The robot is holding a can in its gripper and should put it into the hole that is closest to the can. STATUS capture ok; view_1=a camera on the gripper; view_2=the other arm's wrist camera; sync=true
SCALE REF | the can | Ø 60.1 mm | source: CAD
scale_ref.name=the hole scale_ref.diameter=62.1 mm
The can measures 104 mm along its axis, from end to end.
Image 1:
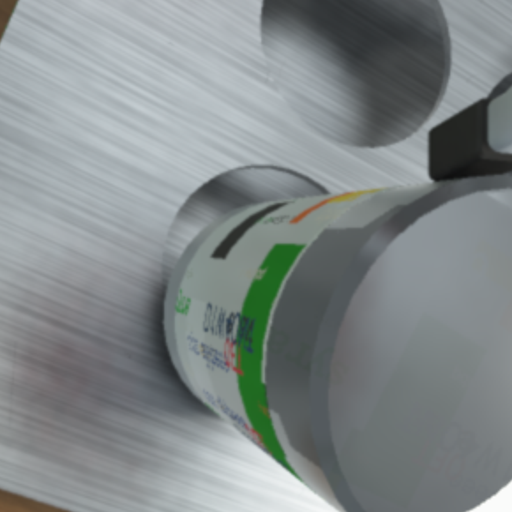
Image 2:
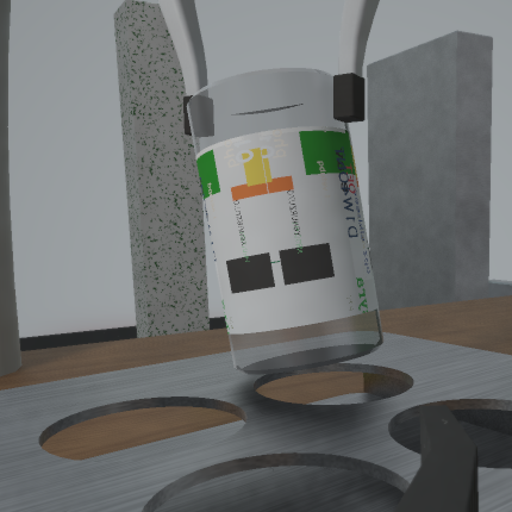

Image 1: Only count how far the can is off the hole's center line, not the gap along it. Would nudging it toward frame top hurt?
No
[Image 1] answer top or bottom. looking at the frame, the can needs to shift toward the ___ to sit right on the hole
top
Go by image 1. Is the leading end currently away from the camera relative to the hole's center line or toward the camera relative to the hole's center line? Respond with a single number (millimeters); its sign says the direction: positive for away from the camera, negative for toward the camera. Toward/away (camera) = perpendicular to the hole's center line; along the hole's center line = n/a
-5.7
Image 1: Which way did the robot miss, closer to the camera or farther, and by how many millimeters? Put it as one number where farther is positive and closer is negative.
-5.7 mm
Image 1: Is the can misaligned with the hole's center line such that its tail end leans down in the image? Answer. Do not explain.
Yes
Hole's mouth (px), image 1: (270, 275)
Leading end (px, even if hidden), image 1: (271, 315)
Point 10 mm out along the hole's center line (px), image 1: (282, 271)
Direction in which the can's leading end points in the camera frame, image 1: [-0.34, -0.18, 0.92]
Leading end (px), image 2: (310, 358)
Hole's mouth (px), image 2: (333, 381)
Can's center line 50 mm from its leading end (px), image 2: (288, 233)
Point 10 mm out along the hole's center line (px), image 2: (333, 356)
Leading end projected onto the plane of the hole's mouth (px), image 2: (310, 377)
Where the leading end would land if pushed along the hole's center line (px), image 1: (262, 317)
